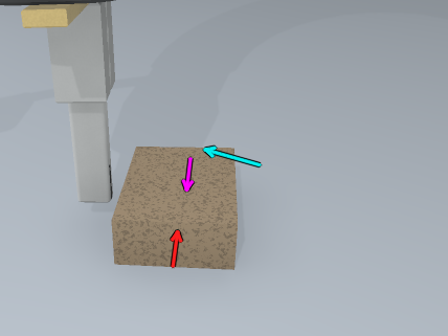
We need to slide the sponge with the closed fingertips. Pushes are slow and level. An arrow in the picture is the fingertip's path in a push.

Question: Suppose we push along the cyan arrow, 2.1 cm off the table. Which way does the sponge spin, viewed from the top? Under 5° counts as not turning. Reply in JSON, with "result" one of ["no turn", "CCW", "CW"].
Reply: {"result": "CCW"}

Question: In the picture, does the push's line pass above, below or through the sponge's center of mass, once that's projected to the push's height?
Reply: Above it

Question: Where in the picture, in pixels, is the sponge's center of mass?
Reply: (179, 201)
